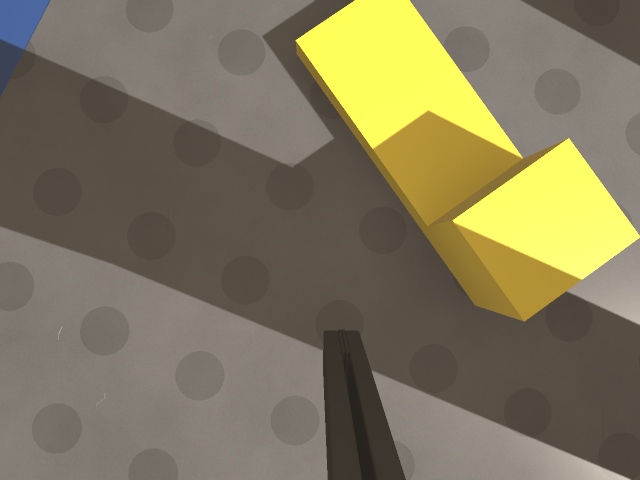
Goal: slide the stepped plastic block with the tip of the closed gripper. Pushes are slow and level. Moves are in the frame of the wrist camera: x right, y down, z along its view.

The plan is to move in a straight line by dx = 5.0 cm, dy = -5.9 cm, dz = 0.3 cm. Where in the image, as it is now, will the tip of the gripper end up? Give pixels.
(477, 183)

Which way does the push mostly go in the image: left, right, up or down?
up

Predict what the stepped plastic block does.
It slides along with almost no turn.
